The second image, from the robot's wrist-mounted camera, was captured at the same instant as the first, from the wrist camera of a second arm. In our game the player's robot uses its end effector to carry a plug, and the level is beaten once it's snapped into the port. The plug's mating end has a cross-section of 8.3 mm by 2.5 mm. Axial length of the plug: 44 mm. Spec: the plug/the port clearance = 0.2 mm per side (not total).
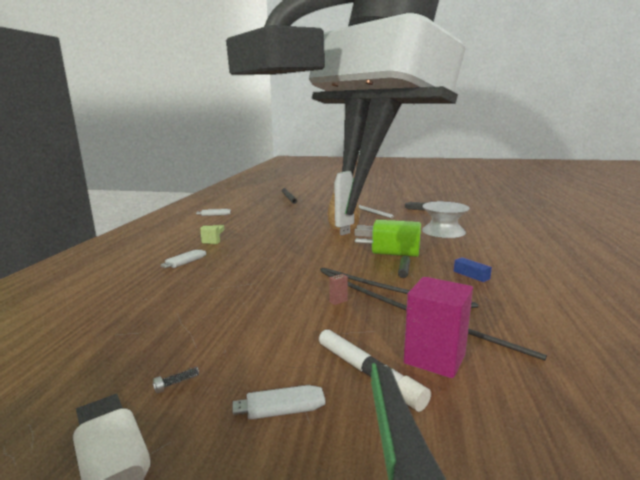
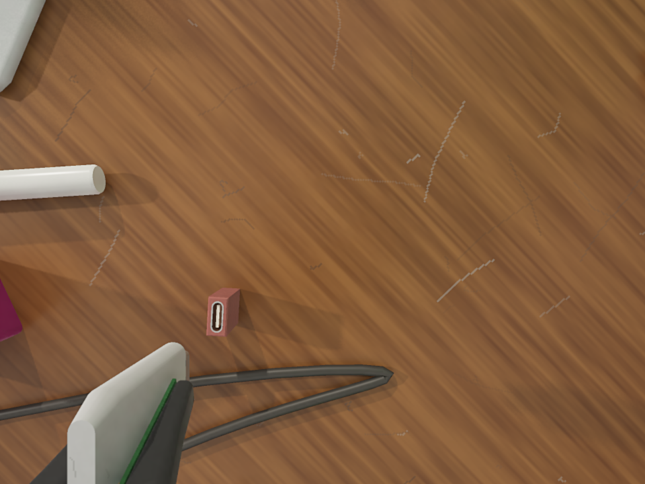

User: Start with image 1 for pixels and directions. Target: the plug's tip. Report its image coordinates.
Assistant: x=344, y=233

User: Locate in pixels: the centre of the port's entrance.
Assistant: x=338, y=276

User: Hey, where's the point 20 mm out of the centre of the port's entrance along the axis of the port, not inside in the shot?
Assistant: x=338, y=250

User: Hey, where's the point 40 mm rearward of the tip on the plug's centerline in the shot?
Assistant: x=344, y=178

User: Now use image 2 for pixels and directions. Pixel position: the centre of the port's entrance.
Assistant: x=217, y=317

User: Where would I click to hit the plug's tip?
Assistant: x=184, y=368

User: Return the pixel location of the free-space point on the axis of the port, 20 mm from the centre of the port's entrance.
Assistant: x=199, y=332

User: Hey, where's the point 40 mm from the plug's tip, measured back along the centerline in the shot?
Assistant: x=95, y=445

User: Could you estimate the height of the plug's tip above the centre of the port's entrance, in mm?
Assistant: 31.8 mm

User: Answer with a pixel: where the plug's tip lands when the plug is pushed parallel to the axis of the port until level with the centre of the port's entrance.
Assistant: x=216, y=334

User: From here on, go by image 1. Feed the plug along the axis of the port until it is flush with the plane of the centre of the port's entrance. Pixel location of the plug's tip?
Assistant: x=344, y=275

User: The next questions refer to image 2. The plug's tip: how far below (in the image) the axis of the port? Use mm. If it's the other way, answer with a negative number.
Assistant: 5.3

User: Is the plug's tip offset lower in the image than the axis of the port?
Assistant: Yes

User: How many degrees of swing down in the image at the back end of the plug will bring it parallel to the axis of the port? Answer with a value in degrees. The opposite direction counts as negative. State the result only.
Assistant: 2

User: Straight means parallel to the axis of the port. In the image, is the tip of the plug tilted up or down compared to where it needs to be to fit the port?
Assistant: down
